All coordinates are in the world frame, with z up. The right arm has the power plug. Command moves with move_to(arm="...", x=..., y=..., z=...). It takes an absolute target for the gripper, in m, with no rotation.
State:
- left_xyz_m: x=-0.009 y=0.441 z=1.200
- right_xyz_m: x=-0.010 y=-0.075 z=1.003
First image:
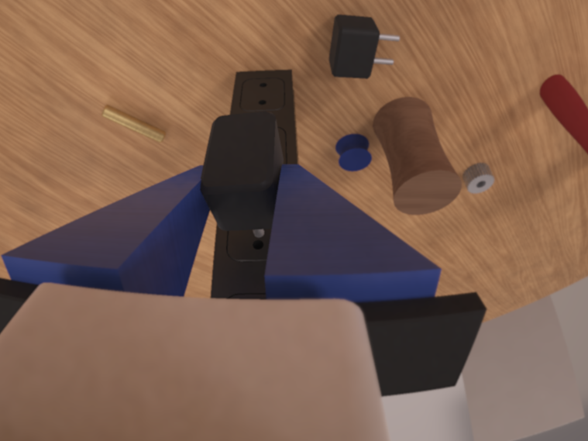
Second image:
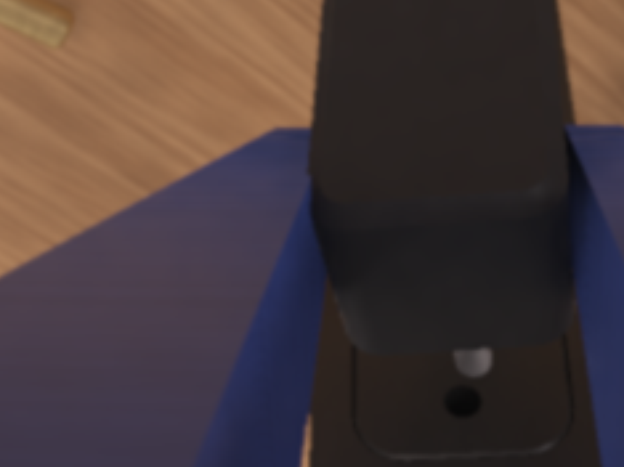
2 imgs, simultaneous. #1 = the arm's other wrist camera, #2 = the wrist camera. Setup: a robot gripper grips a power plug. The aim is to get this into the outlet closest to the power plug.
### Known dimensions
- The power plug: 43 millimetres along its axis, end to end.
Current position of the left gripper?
x=-0.009 y=0.441 z=1.200
